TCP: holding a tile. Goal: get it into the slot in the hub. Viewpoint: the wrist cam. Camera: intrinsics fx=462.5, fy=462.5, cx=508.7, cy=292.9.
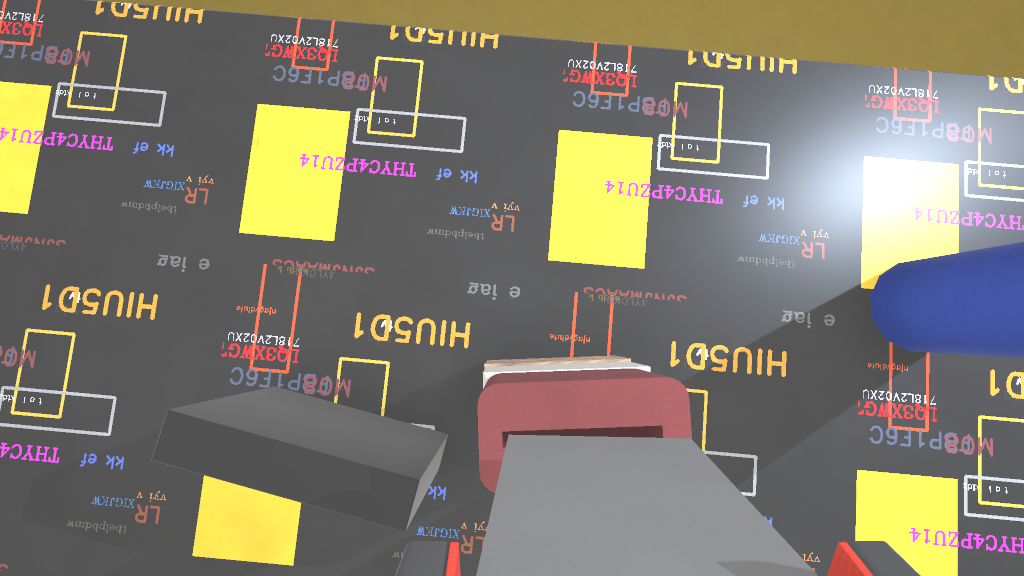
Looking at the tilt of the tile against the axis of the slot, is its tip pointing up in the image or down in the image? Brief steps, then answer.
Tip at (598, 444)
50 mm back along its center line: (629, 539)
If it were straight, that would be at (649, 507)
The difference has a component of 33.0 px down in the image
At about 5.59 px/mm, that's 33.0 / 5.59 = 5.9 mm
Its back end leans asin(5.9 / 50) = 7° that way, so its tip points up in the image
Answer: up
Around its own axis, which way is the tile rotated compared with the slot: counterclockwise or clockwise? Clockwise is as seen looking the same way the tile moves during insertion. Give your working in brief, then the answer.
Across its tip, its midline runs from (508, 442) to (690, 446)
Matched to the slot, that would run from (508, 445) to (690, 443)
So it's rolled about 2° clockwise
Answer: clockwise
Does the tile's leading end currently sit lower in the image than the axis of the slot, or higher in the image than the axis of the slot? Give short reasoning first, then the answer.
Tip at (598, 444), slot at (582, 436)
Gap along the axis ≈ 17.3 mm
Pushed straight in, it lands at (588, 432)
Its miss has a component of 4.5 px up in the image
Scale that way ≈ 3.09 px/mm
Offset = 4.5 / 3.09 = 1.5 mm
Answer: higher
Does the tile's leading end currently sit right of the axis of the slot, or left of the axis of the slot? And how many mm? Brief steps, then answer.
Tip at (598, 444), slot at (582, 436)
Gap along the axis ≈ 17.3 mm
Pushed straight in, it lands at (588, 432)
Its miss has a component of 5.7 px right
Scale that way ≈ 3.02 px/mm
Offset = 5.7 / 3.02 = 1.9 mm
Answer: 1.9 mm right
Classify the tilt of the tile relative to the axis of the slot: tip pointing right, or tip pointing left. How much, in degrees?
4° right
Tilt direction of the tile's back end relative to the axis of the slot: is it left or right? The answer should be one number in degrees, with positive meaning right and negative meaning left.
-4
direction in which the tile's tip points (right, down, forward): [0.08, -0.03, 1.00]
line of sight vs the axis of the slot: 15°
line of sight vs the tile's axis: 20°
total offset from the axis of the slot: 2.4 mm
